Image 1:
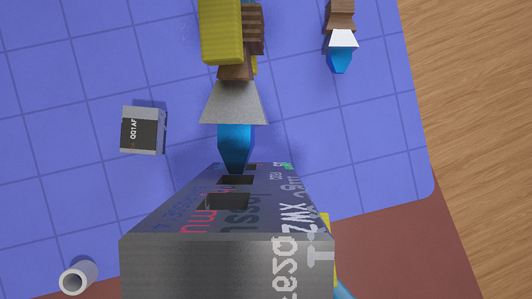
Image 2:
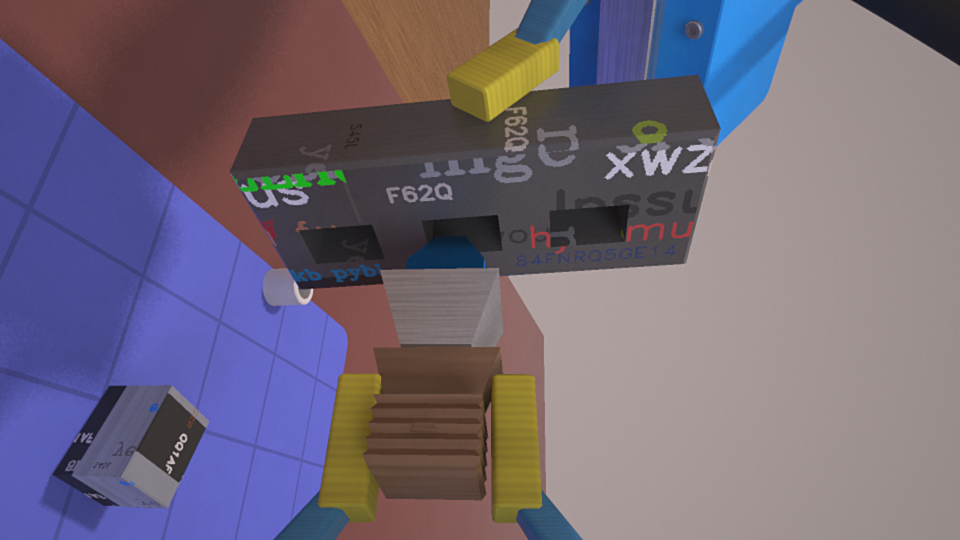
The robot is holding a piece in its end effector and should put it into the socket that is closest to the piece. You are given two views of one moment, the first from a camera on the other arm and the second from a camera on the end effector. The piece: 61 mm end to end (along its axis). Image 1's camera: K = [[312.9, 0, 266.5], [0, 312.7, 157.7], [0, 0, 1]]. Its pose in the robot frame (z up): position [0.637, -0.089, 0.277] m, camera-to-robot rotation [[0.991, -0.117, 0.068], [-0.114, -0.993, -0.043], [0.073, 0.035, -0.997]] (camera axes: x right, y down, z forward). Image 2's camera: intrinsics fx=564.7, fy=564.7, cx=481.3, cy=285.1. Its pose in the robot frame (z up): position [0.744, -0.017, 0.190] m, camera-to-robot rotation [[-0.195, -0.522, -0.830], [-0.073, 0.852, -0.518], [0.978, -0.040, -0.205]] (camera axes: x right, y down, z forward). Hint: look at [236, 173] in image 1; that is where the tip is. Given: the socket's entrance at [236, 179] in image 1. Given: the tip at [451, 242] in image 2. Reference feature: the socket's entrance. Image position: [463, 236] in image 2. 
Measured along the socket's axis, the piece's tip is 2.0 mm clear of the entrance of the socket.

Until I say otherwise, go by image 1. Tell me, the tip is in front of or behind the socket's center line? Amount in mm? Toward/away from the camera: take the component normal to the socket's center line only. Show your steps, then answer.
Image 1: tip at [236, 173], socket at [236, 179]
Image 2: tip at [451, 242], socket at [463, 236]
Let g be the gap along the axis, d the offset away from image 1's camera, and s the offset to the right in image 1
s ≈ 0.2 mm
In image 1 it looks 2.5 mm out along the axis: 0.98 g + 0.19 d = 2.5
In image 2 it looks -2.8 mm across the axis (right is positive): -0.97 d - 0.26 s = -2.8
Solving: g = 2.0 mm, d = 2.8 mm
Final answer: Behind, 2.8 mm

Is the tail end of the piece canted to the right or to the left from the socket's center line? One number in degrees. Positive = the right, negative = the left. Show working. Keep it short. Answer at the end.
Tip at [236, 173]
30 mm back along its center line: [237, 95]
If it were straight, that would be at [235, 95]
The difference has a component of 1.7 px to the right
At about 2.63 px/mm, that's 1.7 / 2.63 = 0.6 mm
Its tail end leans asin(0.6 / 30) = 1° that way, so its tip points to the left
Final answer: 1

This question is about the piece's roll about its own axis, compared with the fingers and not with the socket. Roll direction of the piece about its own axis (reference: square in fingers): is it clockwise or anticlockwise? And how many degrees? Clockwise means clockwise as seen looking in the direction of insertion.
Anticlockwise, 4°

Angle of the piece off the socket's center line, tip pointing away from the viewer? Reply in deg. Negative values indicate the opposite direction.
-2

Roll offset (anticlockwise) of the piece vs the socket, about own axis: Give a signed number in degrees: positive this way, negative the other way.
-3

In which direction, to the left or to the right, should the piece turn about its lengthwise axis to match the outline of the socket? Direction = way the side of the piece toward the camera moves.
Right

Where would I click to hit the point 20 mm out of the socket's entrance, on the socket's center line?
[235, 127]

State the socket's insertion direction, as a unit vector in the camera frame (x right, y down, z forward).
[0.00, 0.99, 0.12]

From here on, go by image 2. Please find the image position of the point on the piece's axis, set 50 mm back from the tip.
[432, 429]

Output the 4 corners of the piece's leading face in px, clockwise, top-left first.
[436, 236], [465, 235], [467, 249], [438, 249]

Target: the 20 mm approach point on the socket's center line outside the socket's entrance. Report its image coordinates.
[460, 299]

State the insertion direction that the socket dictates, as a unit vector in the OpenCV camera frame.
[0.01, -0.78, 0.62]

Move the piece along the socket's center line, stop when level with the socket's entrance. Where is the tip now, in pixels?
[451, 237]

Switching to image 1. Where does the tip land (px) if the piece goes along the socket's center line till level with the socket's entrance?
[236, 178]

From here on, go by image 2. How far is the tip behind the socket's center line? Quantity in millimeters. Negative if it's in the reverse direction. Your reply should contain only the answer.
0.6
